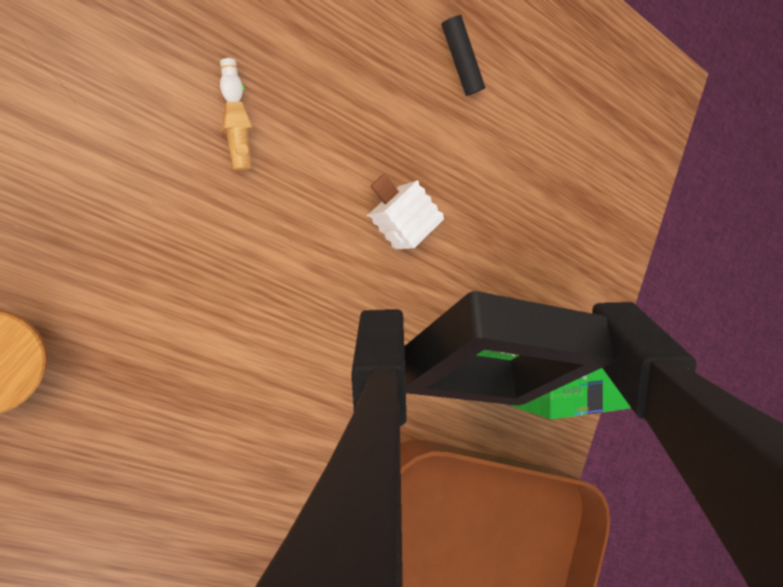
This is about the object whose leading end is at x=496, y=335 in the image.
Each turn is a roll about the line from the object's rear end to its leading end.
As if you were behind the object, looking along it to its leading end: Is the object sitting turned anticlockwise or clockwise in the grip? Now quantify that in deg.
clockwise, 26°
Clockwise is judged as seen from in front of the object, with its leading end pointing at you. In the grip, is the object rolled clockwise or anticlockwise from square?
anticlockwise
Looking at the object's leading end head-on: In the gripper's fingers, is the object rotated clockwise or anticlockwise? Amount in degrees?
anticlockwise, 26°
